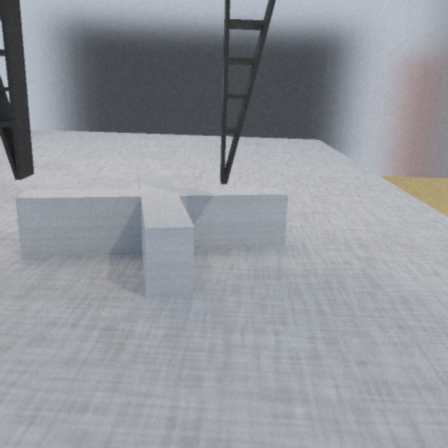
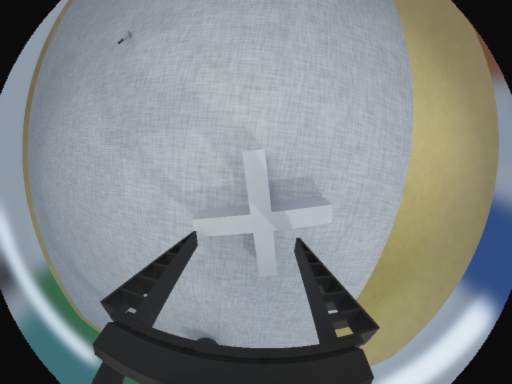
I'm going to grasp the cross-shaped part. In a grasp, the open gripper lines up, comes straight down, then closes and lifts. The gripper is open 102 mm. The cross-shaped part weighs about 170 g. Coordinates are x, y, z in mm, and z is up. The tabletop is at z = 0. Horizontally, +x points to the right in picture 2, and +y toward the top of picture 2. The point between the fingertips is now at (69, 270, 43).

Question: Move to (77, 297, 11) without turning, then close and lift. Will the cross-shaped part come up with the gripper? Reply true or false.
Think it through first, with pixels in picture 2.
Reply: Open fingertips: (210, 204) and (298, 208)
Their height above the table: 11 mm
Way in: a finger hits the cross-shaped part at (305, 223).
Answer: false
